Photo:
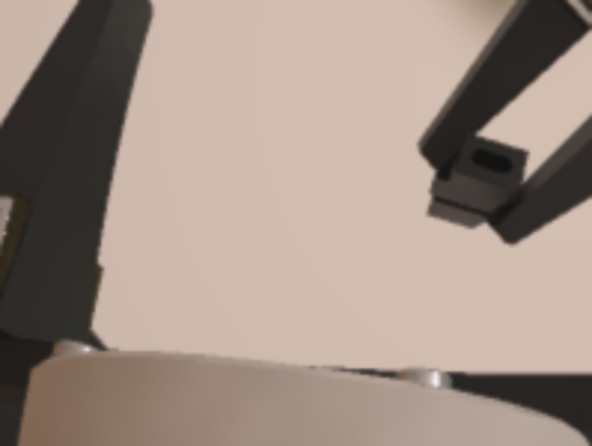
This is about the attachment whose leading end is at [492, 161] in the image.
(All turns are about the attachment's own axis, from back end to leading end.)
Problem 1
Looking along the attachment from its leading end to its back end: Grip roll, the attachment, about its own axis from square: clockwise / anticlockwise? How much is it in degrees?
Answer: 28° anticlockwise
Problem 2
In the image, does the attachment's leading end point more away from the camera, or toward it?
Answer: Toward
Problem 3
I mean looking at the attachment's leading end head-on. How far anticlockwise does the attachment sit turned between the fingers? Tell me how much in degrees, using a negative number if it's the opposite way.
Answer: +28
